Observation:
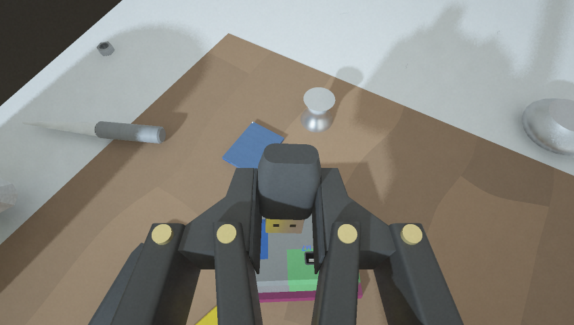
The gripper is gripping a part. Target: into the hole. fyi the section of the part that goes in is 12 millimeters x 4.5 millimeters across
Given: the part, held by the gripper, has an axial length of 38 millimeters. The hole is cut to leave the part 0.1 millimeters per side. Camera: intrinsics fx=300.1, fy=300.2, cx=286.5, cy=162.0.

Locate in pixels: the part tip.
[283, 227]
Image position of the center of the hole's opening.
[319, 257]
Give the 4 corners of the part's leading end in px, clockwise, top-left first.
[266, 220], [301, 221], [301, 233], [265, 233]
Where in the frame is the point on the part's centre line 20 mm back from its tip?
[287, 195]
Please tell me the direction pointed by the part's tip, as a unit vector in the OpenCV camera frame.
[-0.06, 0.62, 0.78]
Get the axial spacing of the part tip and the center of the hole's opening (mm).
41
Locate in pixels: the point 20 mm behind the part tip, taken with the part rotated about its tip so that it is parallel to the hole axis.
[282, 198]
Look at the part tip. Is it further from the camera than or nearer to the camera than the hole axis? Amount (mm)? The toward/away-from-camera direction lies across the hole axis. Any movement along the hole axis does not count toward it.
5 mm nearer
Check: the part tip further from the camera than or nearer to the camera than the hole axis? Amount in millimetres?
5 mm nearer
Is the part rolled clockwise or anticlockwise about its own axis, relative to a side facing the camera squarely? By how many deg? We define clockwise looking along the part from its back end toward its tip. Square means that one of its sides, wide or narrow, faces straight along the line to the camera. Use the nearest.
5° anticlockwise
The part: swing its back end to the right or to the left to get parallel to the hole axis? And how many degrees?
3° left
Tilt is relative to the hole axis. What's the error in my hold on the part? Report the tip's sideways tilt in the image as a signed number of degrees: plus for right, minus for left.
-3°
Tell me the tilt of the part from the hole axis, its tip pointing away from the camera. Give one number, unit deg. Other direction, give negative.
-4
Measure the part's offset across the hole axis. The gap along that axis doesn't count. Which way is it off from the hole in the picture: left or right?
Left
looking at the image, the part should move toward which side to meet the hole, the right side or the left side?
the right side
